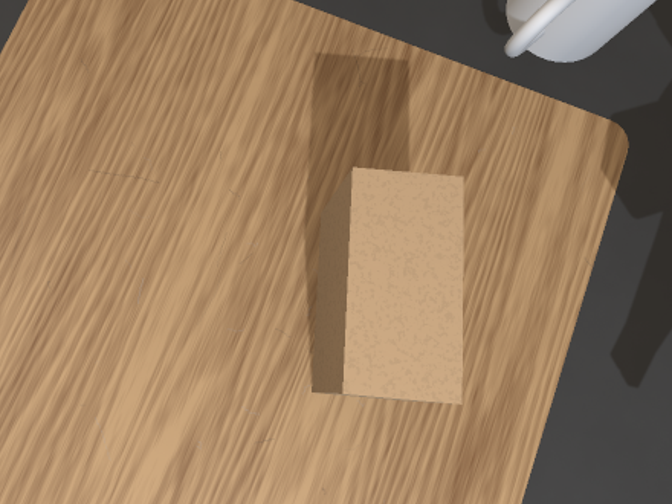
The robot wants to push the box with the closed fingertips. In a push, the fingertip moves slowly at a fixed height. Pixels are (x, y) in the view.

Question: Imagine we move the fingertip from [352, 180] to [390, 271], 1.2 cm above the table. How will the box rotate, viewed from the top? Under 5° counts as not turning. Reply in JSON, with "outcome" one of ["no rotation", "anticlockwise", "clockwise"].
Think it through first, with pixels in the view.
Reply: In the view, it goes mostly down.
The center of mass is at [381, 294]. Projected to the push's height, it's at [366, 301].
The push's line passes right of the center of mass.
Pushing down, right of the center of mass, turns it clockwise.
Answer: {"outcome": "clockwise"}
